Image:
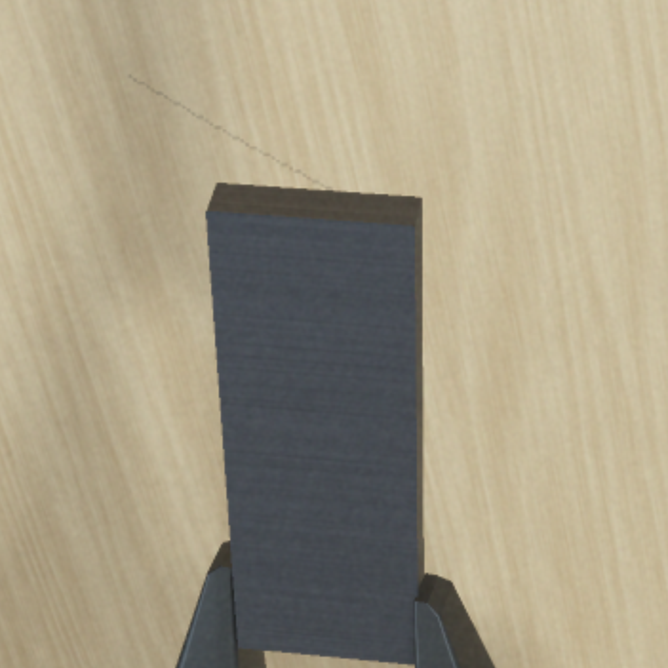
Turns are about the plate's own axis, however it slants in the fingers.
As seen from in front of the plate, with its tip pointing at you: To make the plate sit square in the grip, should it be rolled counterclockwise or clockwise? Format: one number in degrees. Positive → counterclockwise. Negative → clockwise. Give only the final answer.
-8
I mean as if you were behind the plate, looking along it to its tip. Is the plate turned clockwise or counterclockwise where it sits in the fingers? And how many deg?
clockwise, 8 deg
